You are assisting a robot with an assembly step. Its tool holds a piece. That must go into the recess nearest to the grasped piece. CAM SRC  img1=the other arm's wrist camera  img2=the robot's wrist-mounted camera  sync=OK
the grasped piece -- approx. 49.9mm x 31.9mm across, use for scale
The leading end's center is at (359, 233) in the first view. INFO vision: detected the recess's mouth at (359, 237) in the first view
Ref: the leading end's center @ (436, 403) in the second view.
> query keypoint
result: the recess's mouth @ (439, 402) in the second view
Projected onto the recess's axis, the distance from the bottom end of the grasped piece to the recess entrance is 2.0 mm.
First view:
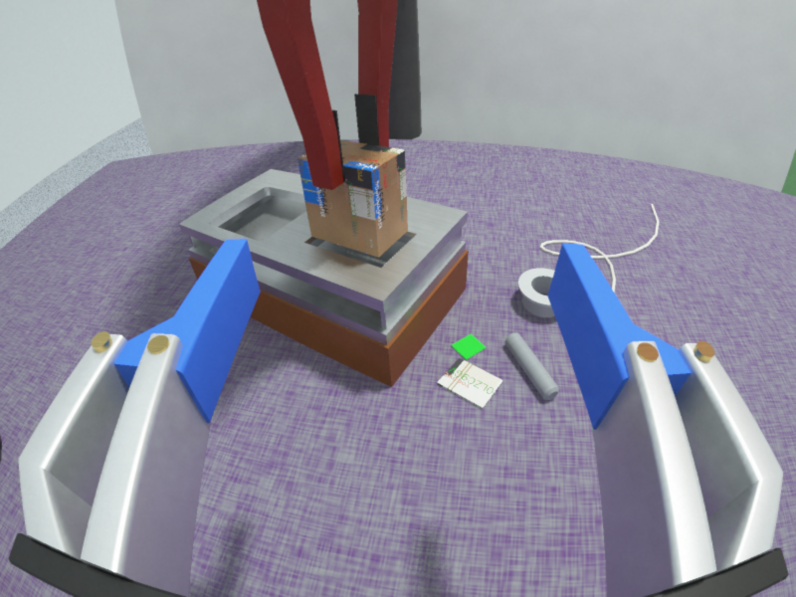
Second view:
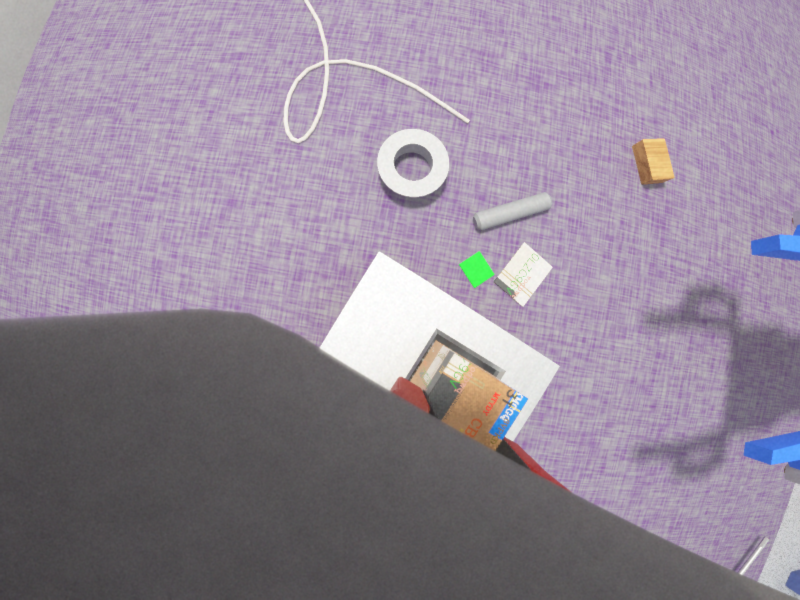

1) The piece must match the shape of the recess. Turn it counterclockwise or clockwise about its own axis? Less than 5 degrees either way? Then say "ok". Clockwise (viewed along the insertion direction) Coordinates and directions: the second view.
ok
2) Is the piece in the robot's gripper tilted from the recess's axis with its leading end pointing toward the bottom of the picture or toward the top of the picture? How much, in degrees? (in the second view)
0 degrees
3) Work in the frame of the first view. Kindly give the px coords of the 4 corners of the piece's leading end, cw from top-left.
(312, 236), (343, 214), (407, 231), (378, 257)
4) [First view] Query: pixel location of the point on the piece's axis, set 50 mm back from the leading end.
(350, 157)
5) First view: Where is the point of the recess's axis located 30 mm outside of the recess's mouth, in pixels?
(354, 193)
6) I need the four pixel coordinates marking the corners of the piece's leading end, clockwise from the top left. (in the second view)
(436, 341), (491, 375), (435, 462), (379, 430)
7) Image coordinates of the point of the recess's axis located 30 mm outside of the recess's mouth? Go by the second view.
(448, 418)
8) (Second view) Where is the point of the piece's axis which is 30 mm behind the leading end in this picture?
(445, 420)
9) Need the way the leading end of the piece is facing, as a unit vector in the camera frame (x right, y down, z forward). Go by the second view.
[-0.04, 0.00, 1.00]
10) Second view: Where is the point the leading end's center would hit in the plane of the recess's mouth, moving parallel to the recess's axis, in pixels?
(435, 402)
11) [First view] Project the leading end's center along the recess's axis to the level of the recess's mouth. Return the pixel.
(359, 236)
